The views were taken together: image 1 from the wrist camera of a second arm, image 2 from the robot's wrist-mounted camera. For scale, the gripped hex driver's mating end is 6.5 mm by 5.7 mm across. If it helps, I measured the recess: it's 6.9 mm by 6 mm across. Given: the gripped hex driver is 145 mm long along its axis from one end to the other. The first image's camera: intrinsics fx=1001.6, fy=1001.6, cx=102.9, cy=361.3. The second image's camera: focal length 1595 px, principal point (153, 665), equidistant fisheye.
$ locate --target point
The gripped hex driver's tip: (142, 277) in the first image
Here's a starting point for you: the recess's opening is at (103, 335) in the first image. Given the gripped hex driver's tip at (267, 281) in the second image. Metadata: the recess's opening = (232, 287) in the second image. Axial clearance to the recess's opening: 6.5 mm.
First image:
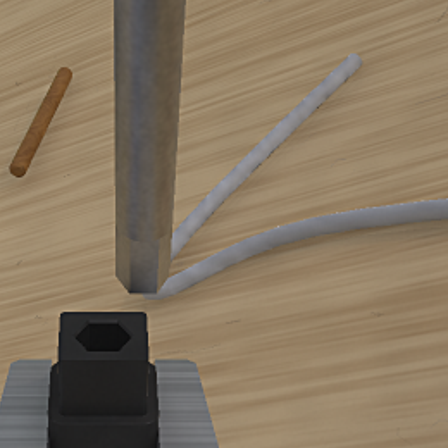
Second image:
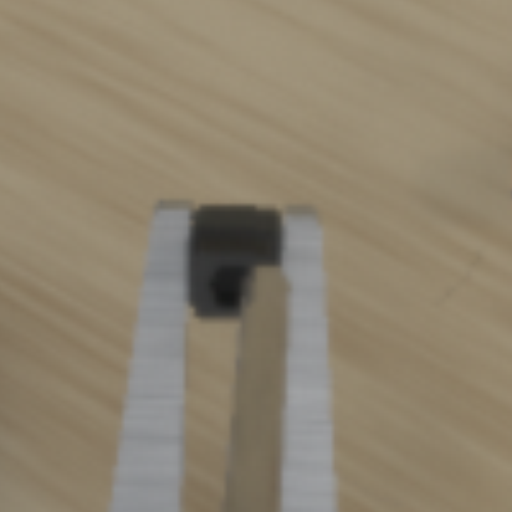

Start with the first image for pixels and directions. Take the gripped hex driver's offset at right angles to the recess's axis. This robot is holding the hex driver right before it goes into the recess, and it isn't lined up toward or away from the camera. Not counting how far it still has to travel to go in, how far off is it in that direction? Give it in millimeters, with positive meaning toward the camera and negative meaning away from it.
-3.1 mm

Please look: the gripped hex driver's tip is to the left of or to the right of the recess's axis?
Right

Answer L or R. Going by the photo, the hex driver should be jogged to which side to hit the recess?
L

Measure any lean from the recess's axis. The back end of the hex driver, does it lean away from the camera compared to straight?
No

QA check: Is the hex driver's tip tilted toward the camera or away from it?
The tip is tilted 16° away from the camera.

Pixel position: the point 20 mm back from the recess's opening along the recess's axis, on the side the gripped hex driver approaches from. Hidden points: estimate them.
(103, 190)

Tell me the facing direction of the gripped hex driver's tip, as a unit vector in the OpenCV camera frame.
[0.02, 0.58, 0.81]

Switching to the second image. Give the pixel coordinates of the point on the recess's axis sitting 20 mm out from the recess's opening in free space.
(228, 329)

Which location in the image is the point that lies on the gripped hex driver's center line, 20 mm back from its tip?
(261, 363)

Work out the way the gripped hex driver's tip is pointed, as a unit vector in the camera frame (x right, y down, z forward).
[0.09, -0.71, 0.69]

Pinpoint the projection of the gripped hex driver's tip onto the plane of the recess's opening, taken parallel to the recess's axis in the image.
(267, 269)

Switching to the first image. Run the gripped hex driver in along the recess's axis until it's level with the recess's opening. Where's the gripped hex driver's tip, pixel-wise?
(141, 321)

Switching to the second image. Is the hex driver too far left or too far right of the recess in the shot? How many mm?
Right, 4.8 mm

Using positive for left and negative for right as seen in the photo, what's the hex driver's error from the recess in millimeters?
-4.8 mm

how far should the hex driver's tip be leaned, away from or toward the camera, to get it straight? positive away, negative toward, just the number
+16°

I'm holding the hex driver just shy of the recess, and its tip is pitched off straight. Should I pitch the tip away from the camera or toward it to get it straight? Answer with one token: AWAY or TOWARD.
AWAY
